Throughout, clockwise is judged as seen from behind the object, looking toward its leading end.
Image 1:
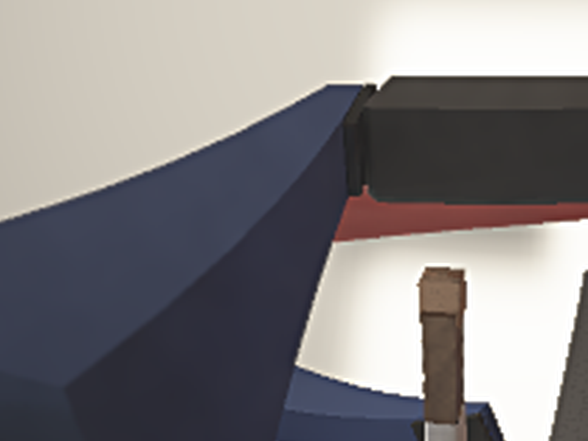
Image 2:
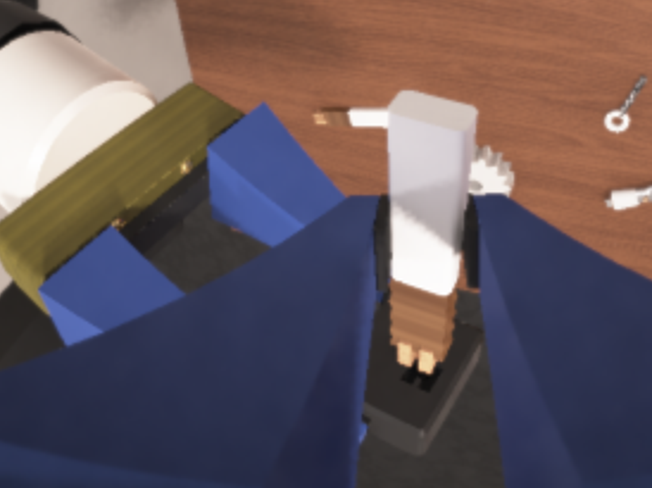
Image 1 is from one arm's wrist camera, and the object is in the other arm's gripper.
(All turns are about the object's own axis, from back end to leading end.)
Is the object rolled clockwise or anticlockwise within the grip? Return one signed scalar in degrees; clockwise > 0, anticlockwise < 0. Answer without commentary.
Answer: 22
